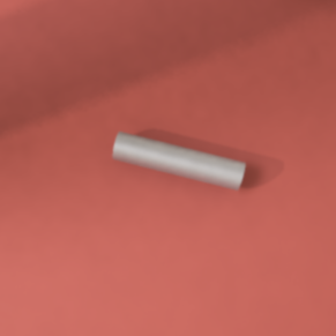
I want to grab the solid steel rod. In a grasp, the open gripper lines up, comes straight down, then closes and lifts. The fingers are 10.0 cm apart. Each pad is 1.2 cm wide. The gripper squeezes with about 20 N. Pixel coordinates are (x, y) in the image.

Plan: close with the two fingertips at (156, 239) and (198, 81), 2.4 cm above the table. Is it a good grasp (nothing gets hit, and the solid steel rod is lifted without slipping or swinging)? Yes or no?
No
